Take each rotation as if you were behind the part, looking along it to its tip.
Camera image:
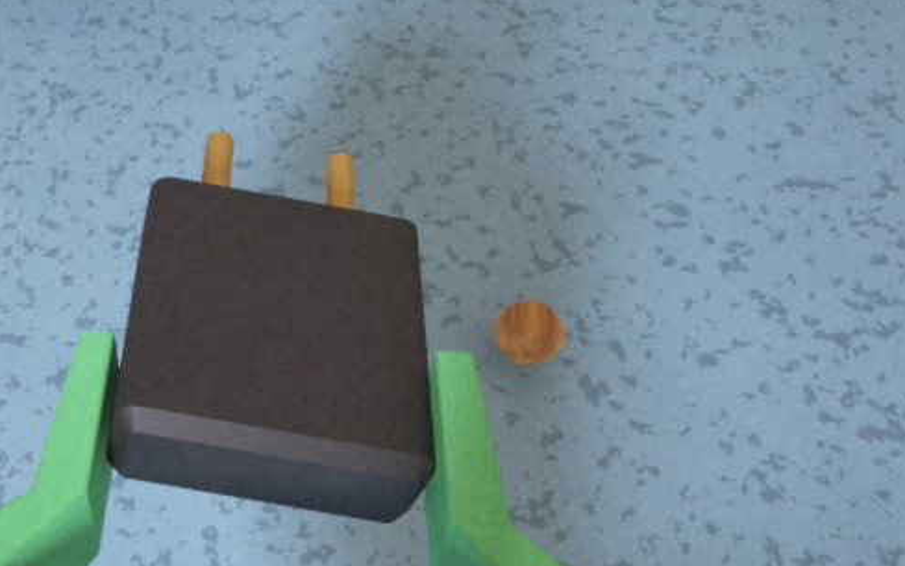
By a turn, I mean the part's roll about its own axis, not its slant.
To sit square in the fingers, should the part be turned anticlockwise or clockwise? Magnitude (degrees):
Anticlockwise, 11°
